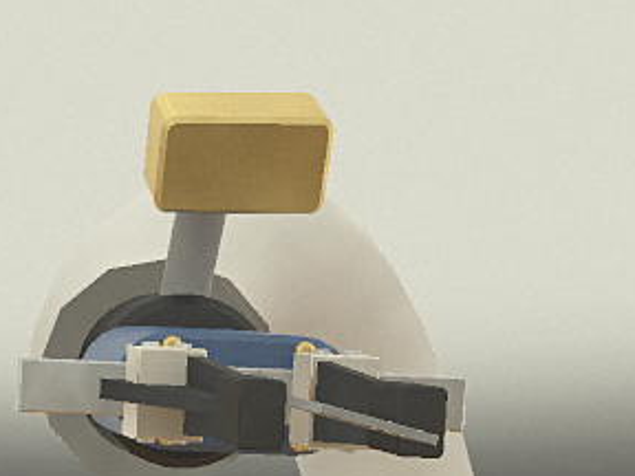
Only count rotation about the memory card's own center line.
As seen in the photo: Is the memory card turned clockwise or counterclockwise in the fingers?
Clockwise
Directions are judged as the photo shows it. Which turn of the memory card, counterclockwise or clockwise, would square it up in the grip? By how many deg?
Counterclockwise, 13.2°
